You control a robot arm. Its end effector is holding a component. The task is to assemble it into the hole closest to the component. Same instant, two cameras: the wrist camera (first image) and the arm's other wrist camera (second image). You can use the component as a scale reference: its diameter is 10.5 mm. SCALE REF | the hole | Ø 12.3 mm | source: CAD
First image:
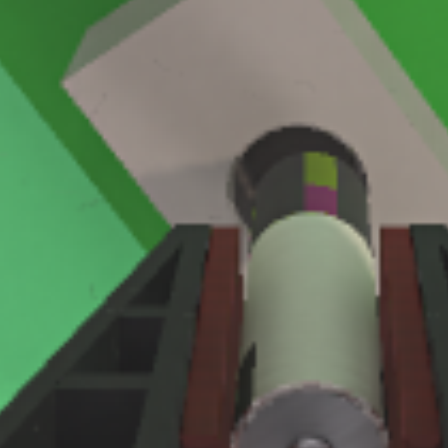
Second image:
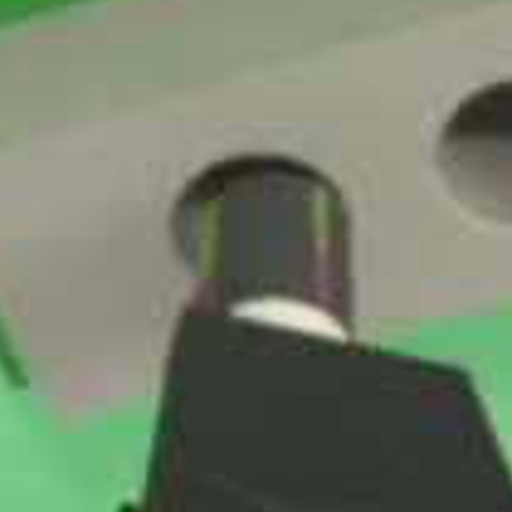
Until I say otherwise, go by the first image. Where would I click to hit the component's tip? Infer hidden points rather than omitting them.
(310, 204)
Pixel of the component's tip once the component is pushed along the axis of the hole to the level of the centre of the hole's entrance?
(310, 198)
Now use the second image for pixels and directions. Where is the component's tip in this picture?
(275, 232)
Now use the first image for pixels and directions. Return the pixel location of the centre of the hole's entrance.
(297, 190)
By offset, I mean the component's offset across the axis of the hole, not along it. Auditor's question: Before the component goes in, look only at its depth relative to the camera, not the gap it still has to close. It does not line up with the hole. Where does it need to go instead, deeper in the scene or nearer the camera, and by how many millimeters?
Nearer the camera, 0.8 mm
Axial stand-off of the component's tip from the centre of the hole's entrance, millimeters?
1.6 mm
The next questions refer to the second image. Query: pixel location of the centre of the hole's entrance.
(259, 230)
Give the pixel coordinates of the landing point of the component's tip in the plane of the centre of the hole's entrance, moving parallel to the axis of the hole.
(275, 219)
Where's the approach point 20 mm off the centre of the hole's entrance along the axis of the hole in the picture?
(255, 413)
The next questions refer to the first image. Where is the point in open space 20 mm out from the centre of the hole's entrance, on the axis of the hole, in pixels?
(295, 281)
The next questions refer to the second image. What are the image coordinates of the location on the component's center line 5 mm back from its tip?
(274, 274)
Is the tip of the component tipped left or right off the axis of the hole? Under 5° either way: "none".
none
